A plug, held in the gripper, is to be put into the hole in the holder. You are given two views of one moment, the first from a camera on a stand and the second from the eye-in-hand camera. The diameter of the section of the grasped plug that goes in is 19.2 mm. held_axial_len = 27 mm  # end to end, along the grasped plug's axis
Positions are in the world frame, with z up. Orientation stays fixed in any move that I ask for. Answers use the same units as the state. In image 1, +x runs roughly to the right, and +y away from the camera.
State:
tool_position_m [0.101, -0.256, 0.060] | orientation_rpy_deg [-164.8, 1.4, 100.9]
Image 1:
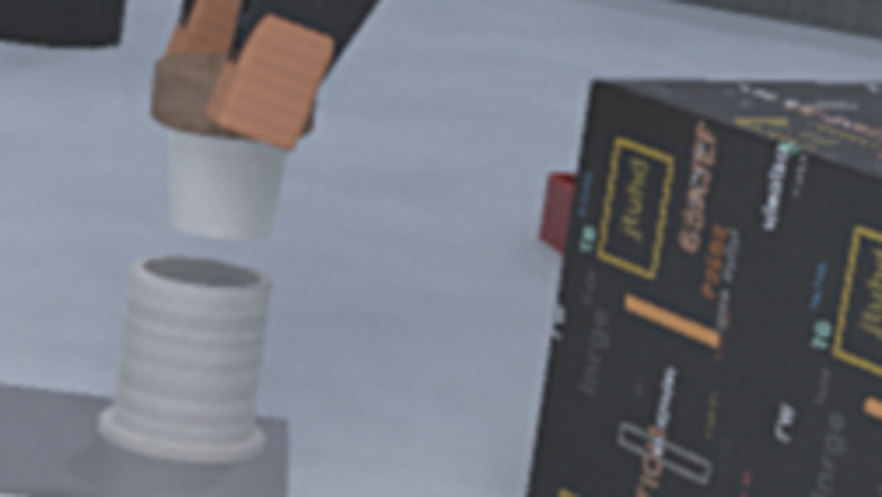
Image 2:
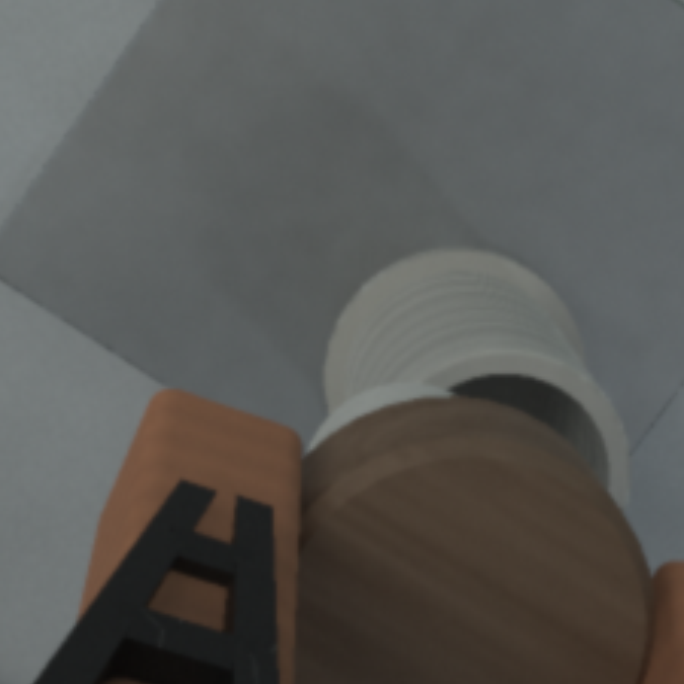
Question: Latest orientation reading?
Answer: [-164.8, 1.4, 100.9]
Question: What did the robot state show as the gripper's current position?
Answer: [0.101, -0.256, 0.060]
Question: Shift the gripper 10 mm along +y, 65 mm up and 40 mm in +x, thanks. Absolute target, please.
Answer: [0.141, -0.246, 0.125]
